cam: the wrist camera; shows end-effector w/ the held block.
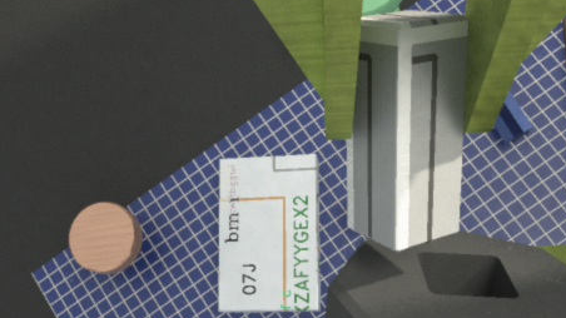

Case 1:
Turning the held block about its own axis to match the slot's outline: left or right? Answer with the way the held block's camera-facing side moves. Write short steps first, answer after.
Across its tip, its midline runs from (373, 240) to (429, 224)
Matched to the slot, that would run from (366, 233) to (437, 230)
So it's rolled about 32° right
So: Left
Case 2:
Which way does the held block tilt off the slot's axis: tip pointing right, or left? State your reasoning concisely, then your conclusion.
Tip at (402, 232)
30 mm back along its center line: (404, 59)
If it were straight, that would be at (426, 62)
The difference has a component of 21.9 px left
At about 6.37 px/mm, that's 21.9 / 6.37 = 3.4 mm
Its rear end leans asin(3.4 / 30) = 7° that way, so its tip points right
So: Right
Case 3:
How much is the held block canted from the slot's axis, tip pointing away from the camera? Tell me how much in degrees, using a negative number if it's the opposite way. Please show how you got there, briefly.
Tip at (402, 232)
30 mm back along its center line: (404, 59)
If it were straight, that would be at (426, 62)
The difference has a component of 1.9 px away from the camera
At about 1.47 px/mm, that's 1.9 / 1.47 = 1.3 mm
Its rear end leans asin(1.3 / 30) = 2° that way, so its tip points toward the camera
So: -2
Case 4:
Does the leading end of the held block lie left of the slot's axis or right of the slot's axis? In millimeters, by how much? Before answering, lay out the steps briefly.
Tip at (402, 232), slot at (465, 274)
Gap along the axis ≈ 8.0 mm
Pushed straight in, it lands at (396, 271)
Its miss has a component of 68.8 px left
Scale that way ≈ 5.67 px/mm
Offset = 68.8 / 5.67 = 12.1 mm
So: Left, 12.1 mm
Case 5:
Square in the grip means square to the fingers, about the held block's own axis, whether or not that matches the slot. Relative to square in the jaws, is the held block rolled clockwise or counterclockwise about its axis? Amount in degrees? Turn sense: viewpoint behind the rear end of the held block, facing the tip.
Counterclockwise, 32 degrees
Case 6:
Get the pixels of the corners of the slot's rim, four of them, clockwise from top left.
(416, 251), (498, 255), (521, 299), (429, 294)
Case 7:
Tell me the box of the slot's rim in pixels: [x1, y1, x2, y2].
[416, 251, 521, 299]
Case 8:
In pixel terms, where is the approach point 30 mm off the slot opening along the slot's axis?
(496, 114)
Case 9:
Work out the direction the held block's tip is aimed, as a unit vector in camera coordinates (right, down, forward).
[0.06, 0.92, 0.38]
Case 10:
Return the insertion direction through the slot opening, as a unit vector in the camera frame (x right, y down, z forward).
[-0.04, 0.89, 0.45]
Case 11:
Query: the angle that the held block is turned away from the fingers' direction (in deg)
32 degrees
